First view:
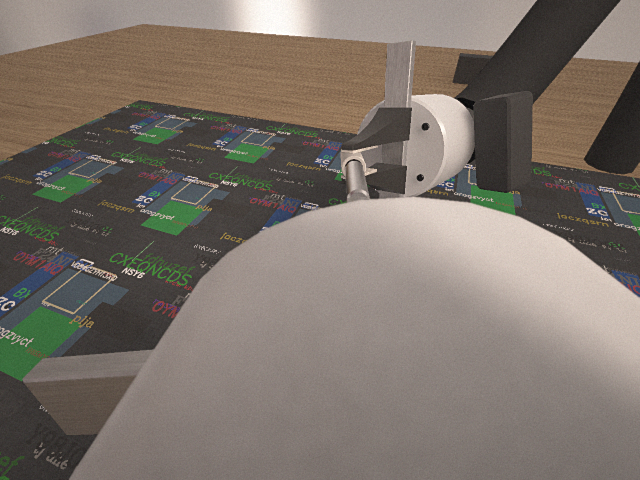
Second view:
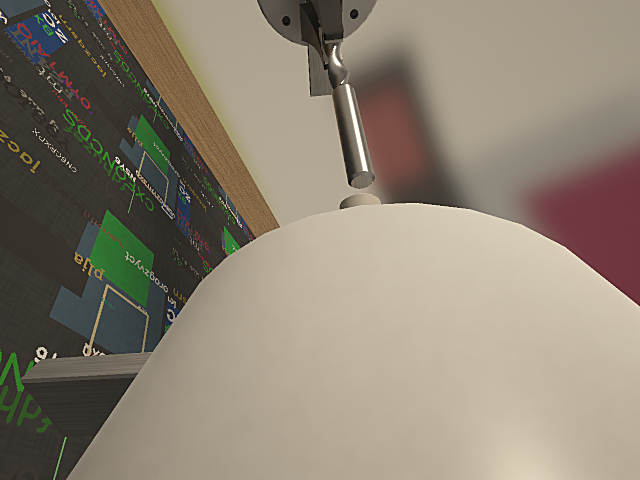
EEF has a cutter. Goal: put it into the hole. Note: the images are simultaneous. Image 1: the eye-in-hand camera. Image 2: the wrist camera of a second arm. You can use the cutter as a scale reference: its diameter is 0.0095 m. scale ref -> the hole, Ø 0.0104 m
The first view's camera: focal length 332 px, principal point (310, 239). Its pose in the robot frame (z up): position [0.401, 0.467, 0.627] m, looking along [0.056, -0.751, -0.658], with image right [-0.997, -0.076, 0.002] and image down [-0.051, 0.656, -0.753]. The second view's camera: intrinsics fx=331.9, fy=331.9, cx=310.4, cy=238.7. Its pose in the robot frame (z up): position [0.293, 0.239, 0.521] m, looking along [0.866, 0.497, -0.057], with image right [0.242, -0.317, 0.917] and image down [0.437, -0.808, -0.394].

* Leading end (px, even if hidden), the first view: (354, 169)
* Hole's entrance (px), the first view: (353, 168)
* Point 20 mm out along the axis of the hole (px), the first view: (355, 176)
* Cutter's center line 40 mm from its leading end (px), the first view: (357, 195)
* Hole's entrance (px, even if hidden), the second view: (359, 204)
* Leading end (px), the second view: (361, 182)
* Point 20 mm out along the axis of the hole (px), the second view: (355, 158)
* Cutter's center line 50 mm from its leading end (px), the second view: (342, 88)
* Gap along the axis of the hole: 0.93 cm
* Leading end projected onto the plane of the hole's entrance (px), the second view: (364, 204)
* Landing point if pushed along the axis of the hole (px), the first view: (353, 165)
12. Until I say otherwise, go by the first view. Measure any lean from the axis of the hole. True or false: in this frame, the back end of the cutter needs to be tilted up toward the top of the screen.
True
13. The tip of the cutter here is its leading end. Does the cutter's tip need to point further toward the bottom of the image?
Yes
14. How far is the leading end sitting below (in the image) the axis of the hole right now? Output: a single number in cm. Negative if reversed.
-0.14
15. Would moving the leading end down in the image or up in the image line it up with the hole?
Down
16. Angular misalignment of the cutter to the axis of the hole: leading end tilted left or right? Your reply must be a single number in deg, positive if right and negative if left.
0
